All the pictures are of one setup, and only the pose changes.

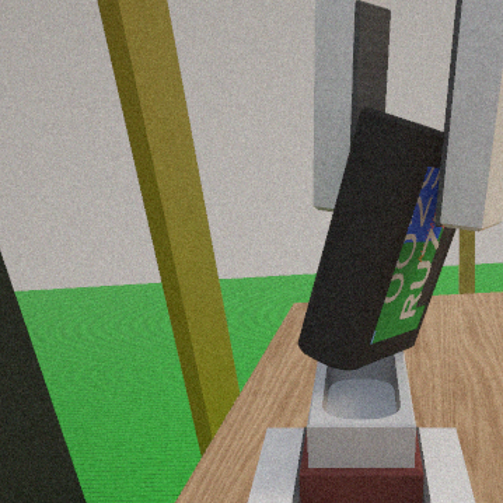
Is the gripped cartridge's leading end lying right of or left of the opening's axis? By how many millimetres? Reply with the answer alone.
0 mm
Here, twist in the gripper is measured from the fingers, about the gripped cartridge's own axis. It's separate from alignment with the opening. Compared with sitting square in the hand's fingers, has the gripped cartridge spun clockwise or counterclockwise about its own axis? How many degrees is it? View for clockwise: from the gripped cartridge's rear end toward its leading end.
counterclockwise, 1°
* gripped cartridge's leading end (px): [359, 346]
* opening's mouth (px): [361, 379]

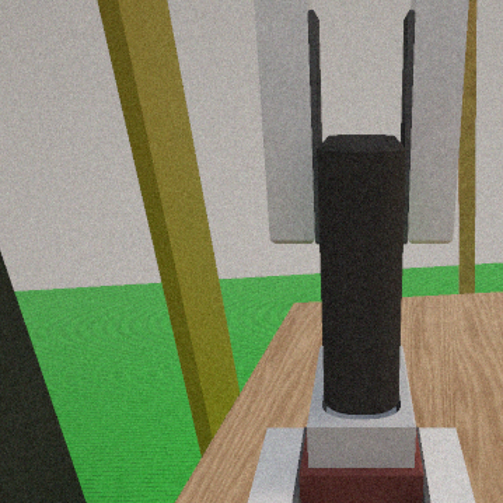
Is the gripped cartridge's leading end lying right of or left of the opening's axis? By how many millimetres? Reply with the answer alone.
0 mm
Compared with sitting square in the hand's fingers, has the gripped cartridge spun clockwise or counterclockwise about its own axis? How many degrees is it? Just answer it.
0°
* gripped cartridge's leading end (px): [361, 377]
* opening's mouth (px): [361, 379]

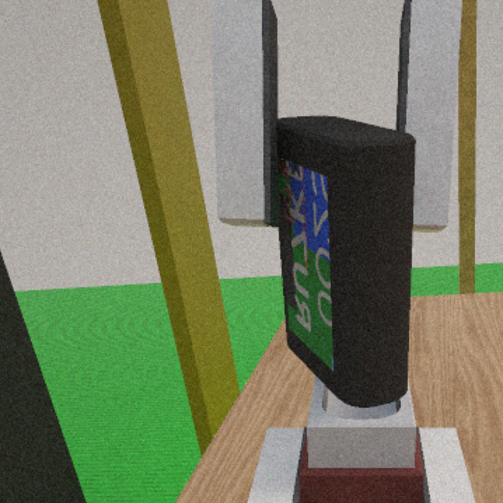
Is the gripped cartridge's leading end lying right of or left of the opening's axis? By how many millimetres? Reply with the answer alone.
left, 3 mm
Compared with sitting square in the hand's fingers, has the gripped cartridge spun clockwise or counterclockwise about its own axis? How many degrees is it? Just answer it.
counterclockwise, 26°
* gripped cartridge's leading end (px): [343, 367]
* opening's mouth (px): [361, 379]

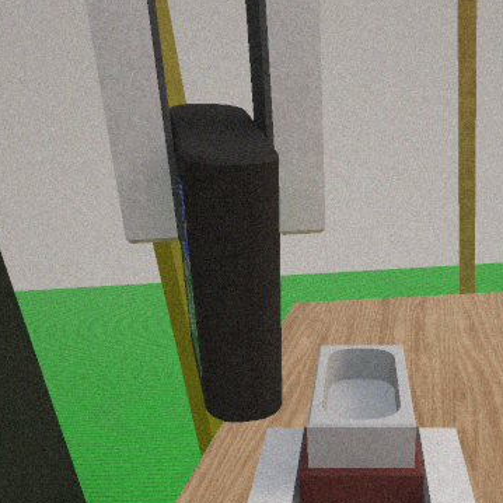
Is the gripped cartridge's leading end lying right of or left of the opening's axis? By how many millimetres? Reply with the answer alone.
left, 23 mm
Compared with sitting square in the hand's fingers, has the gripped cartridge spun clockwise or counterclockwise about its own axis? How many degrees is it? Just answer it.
0°
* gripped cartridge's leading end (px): [234, 370]
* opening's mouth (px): [361, 379]

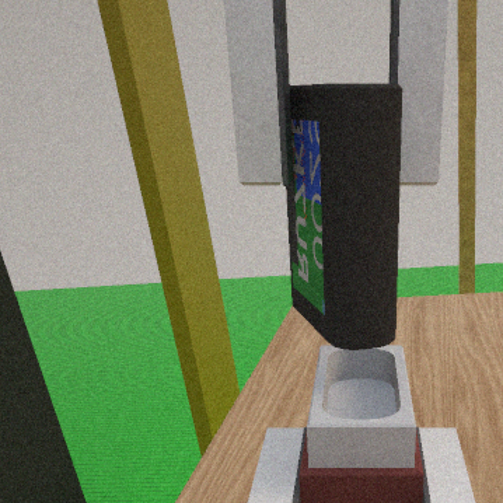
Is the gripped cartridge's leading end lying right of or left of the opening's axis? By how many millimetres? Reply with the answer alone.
left, 4 mm
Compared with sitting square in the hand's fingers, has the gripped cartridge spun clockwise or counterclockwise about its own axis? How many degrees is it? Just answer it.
counterclockwise, 20°
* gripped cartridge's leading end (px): [340, 322]
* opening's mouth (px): [361, 379]

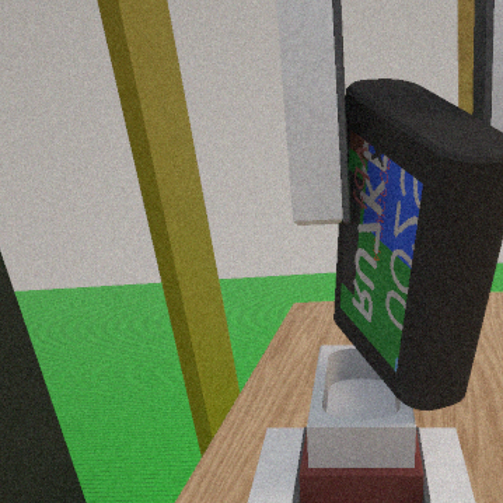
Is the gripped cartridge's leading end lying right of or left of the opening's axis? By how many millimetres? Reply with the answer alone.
right, 6 mm
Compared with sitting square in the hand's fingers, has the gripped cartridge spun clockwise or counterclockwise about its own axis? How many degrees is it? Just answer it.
counterclockwise, 26°
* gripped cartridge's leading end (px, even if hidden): [395, 354]
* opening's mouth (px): [361, 379]
